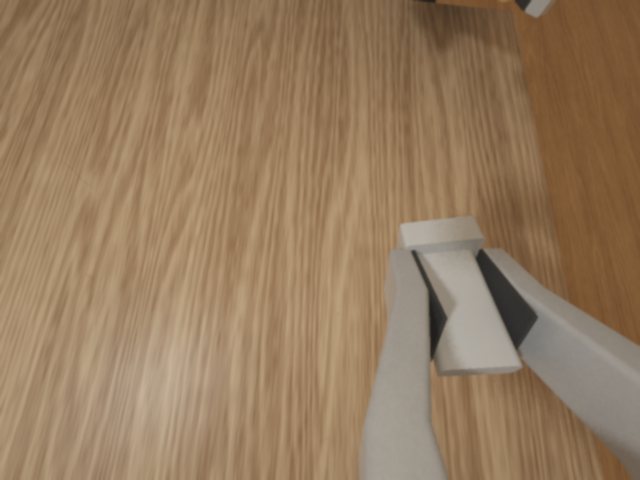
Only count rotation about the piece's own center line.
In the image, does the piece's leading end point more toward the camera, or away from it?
away
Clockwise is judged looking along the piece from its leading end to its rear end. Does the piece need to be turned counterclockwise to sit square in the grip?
yes
